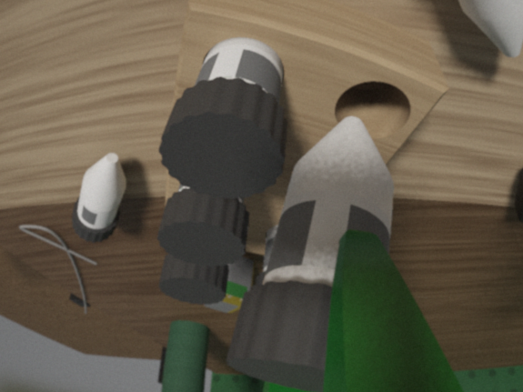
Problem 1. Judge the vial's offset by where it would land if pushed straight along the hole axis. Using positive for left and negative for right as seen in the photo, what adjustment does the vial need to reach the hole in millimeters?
-7.1 mm
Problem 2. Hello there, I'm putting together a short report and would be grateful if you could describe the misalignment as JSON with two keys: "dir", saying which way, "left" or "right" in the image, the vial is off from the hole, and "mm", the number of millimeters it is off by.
{"dir": "left", "mm": 7.1}
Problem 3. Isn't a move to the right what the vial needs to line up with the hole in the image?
Yes
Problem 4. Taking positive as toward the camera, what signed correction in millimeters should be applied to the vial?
-12.6 mm
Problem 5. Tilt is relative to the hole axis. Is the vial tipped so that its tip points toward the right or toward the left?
Its tip points toward the right.
